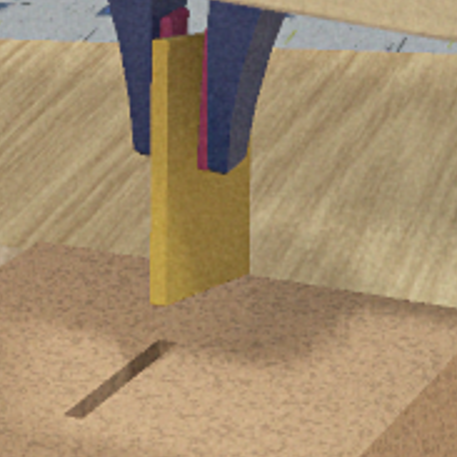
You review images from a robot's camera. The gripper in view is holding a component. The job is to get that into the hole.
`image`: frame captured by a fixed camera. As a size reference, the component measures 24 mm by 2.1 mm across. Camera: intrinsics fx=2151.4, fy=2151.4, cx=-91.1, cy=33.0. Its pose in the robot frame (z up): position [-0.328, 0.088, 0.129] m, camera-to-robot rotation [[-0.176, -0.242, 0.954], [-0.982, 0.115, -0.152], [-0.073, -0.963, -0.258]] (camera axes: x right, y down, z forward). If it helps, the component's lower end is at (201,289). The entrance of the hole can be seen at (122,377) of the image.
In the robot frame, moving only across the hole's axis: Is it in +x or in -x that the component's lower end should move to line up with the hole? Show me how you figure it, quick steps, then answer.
Move right ≈ -10.2 mm, along [-0.27, -0.96, 0.00]
Move away from the camera ≈ -6.8 mm, along [0.96, -0.27, 0.00]
x: -10.2 × -0.27 + -6.8 × 0.96 = -3.8 mm
Final answer: -x

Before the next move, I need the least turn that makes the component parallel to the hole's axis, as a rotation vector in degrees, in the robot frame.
[-6, -9, 0]

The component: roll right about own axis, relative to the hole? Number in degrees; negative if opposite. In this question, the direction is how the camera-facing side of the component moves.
1

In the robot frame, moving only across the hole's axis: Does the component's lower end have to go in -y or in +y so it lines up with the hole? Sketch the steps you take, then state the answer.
Move right ≈ -10.2 mm, along [-0.27, -0.96, 0.00]
Move away from the camera ≈ -6.8 mm, along [0.96, -0.27, 0.00]
y: -10.2 × -0.96 + -6.8 × -0.27 = 11.6 mm
Final answer: +y

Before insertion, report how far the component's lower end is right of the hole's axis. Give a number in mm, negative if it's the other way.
10.2

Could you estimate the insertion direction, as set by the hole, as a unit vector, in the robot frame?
[0.00, 0.00, -1.00]

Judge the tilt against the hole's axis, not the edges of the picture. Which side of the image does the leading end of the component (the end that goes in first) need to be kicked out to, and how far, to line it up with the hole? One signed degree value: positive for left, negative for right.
-3°

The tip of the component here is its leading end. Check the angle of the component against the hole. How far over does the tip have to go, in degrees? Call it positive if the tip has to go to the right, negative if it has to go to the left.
+3°

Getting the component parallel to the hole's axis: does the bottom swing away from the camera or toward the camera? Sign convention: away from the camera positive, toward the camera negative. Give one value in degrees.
11

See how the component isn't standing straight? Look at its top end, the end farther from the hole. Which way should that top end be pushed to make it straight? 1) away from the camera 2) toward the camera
2

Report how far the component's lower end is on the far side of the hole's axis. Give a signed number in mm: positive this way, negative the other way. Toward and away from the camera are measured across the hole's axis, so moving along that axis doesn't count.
6.8

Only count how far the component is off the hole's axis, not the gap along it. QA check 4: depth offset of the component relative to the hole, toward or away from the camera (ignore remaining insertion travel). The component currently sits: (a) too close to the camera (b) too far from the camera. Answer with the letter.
b
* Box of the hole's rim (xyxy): [62, 339, 177, 419]
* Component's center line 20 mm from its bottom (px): (202,129)
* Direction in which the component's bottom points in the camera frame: [0.00, 1.00, 0.08]
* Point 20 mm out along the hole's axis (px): (114,224)
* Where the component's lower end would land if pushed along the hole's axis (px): (203,352)
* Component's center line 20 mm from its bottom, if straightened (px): (195,136)
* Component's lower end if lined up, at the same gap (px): (118,313)
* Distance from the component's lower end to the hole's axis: 12.3 mm
